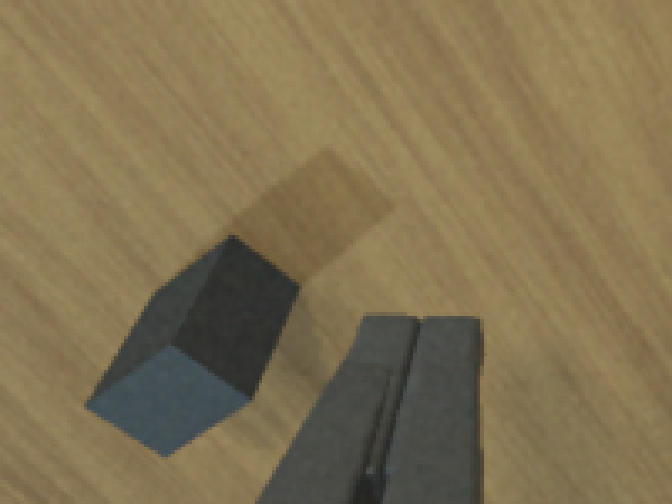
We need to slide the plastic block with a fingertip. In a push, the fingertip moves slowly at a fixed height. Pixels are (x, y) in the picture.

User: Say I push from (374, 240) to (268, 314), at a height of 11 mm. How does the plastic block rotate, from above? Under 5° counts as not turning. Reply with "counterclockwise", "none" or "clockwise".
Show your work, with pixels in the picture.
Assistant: In the picture, it goes mostly left.
The center of mass is at (199, 342). Projected to the push's height, it's at (210, 320).
The push's line passes below the center of mass.
Pushing left, below the center of mass, turns it clockwise.
Answer: clockwise
